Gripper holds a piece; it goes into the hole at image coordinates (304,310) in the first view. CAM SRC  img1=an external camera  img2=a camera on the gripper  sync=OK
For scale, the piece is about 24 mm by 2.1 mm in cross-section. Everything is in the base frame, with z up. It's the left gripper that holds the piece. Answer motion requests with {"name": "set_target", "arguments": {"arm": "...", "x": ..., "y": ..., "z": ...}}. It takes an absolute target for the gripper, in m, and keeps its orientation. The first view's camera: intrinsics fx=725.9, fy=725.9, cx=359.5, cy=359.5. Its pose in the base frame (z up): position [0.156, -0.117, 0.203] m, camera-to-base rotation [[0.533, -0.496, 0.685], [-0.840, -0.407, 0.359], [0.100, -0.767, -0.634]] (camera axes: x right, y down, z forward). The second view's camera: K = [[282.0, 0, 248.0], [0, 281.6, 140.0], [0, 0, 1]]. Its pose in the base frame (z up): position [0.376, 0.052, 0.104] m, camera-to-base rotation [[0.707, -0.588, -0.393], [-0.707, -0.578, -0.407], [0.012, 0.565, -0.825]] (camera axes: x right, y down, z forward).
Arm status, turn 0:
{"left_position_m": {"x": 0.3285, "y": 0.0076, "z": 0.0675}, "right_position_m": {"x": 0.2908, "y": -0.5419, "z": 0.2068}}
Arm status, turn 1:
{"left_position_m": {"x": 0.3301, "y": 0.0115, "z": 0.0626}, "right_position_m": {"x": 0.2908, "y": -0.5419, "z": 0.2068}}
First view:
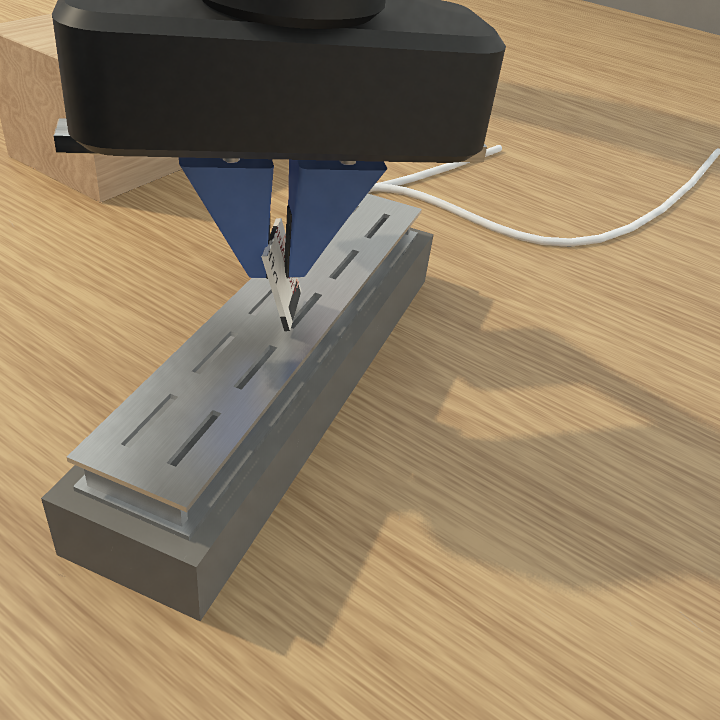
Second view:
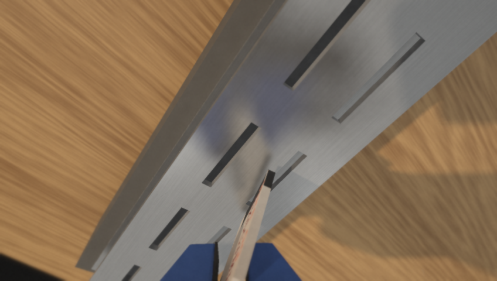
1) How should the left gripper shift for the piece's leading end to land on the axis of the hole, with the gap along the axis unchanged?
{"name": "set_target", "arguments": {"arm": "left", "x": 0.3367, "y": 0.0108, "z": 0.0626}}
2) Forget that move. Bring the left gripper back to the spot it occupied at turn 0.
{"name": "set_target", "arguments": {"arm": "left", "x": 0.3285, "y": 0.0076, "z": 0.0675}}
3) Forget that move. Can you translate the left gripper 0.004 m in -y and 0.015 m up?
{"name": "set_target", "arguments": {"arm": "left", "x": 0.3301, "y": 0.0075, "z": 0.0776}}
